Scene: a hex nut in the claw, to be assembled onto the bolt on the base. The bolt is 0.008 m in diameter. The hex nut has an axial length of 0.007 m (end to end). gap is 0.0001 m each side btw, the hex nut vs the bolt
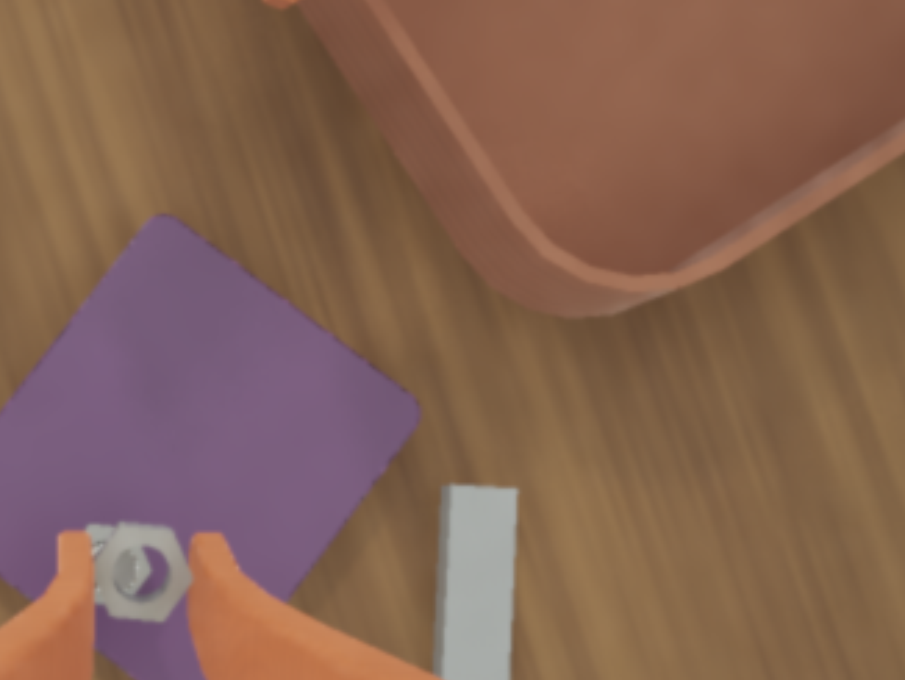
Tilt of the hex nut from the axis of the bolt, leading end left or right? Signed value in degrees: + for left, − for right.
-1.6
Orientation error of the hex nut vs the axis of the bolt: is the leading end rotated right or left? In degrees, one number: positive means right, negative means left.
+1.6
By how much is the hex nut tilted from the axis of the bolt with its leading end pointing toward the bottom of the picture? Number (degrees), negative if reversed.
-5.9
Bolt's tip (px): [112, 568]
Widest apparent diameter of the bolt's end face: 51 px
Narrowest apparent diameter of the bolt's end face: 51 px
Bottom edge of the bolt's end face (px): [112, 594]
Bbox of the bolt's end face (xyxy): [86, 542, 138, 594]
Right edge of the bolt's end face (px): [138, 568]
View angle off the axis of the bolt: 3.2 degrees
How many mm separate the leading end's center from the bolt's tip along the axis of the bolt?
Unclear when looking along the axis: probably 0 to 10 mm. A look from the side would help.
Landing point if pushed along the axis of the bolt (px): [138, 567]
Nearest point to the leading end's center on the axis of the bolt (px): [113, 569]
